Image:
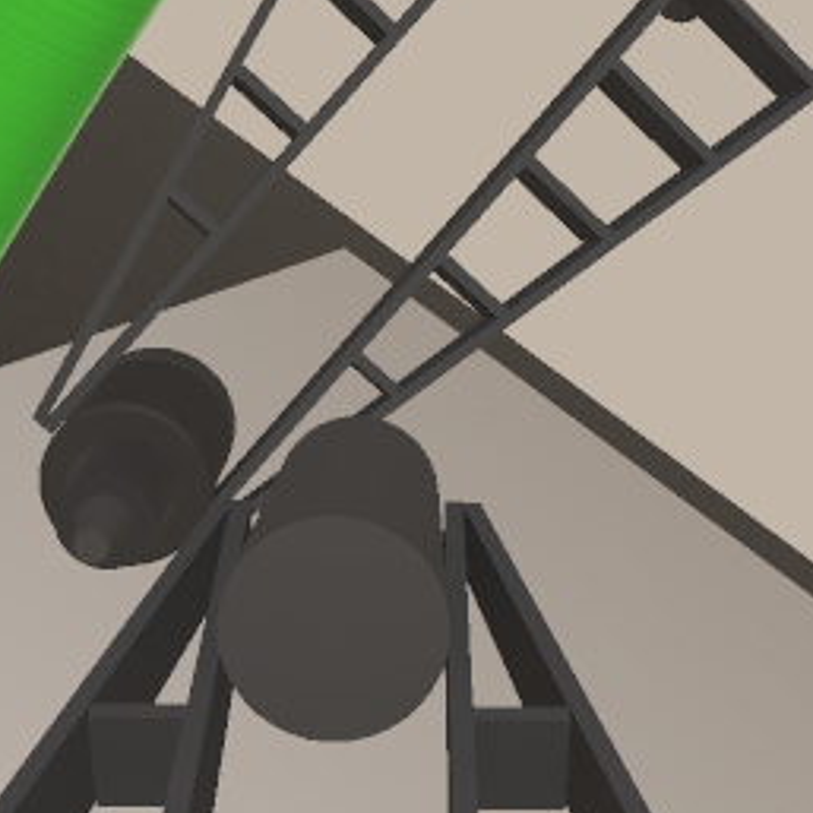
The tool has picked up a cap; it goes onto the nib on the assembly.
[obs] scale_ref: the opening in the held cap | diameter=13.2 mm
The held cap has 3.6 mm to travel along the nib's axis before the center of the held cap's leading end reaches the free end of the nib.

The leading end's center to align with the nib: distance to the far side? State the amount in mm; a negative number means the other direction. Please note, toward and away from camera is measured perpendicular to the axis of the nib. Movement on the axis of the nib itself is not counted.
+15
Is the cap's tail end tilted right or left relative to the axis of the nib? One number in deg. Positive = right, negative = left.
-2
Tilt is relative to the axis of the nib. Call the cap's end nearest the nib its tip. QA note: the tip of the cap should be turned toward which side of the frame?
Left
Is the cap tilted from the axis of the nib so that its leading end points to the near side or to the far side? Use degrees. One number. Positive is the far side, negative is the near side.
+7
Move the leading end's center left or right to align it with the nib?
Left
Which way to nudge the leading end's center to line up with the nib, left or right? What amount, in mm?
23 mm left
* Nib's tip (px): [91, 547]
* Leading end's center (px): [357, 495]
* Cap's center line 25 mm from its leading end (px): [347, 549]
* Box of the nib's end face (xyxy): [73, 530, 109, 563]
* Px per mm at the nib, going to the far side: 9.2
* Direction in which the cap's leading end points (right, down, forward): [0.00, -0.17, 0.99]
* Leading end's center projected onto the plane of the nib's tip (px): [358, 484]
